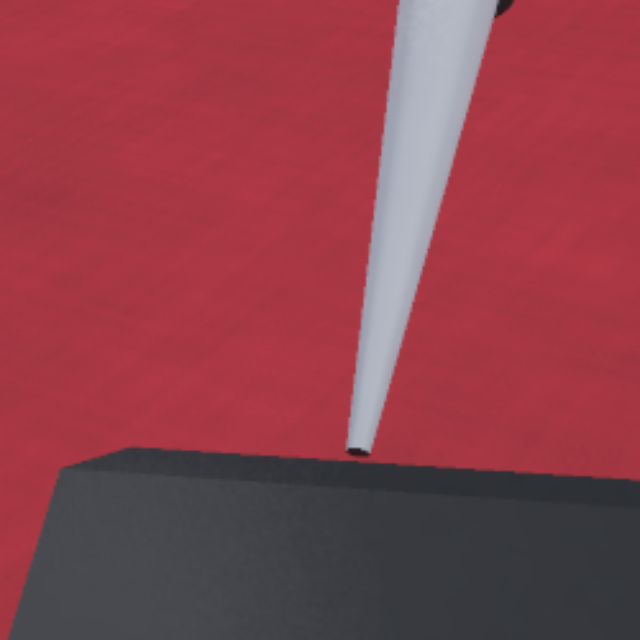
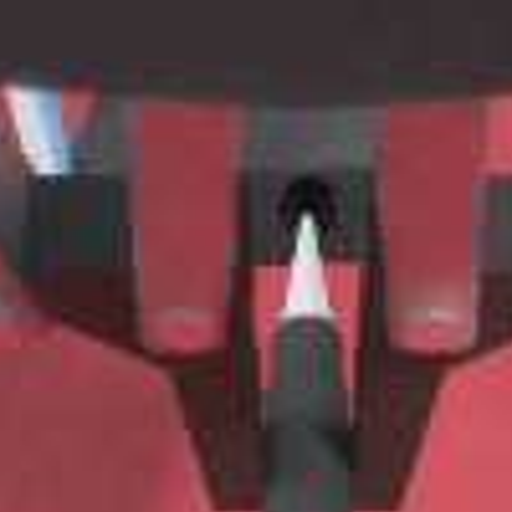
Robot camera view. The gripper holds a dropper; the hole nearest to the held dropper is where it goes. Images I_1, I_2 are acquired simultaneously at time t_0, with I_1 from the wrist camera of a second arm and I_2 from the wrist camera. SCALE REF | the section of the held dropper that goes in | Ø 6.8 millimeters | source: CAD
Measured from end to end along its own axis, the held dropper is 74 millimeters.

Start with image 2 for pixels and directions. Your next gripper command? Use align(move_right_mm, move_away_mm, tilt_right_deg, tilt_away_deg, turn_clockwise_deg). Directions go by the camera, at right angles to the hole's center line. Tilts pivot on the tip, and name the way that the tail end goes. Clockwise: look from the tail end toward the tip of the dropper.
align(0.3, -0.3, 0, 0, 0)
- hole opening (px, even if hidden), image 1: (341, 499)
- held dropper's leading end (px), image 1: (357, 452)
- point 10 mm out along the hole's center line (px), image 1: (372, 338)
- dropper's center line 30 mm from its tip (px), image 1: (440, 39)
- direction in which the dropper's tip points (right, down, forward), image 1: [-0.14, 0.81, -0.56]
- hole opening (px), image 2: (309, 209)
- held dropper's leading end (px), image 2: (307, 220)
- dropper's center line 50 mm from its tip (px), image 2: (307, 417)
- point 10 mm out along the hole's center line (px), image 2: (309, 240)
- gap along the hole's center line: 2.9 mm
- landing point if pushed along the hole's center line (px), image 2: (307, 211)
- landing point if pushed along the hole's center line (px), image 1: (348, 501)
